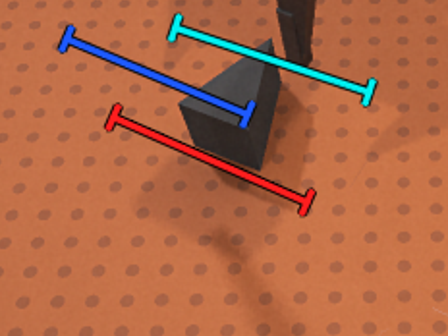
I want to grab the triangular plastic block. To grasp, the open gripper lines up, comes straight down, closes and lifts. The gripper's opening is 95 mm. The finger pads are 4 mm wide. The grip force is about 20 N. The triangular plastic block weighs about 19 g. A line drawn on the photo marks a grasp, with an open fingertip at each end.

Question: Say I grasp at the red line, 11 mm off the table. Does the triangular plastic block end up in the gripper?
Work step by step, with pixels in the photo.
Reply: Open fingertips: (113, 117) and (306, 202)
Way in: clear.
Between the pads: nothing. They close 6 mm to the side of it.
Answer: No
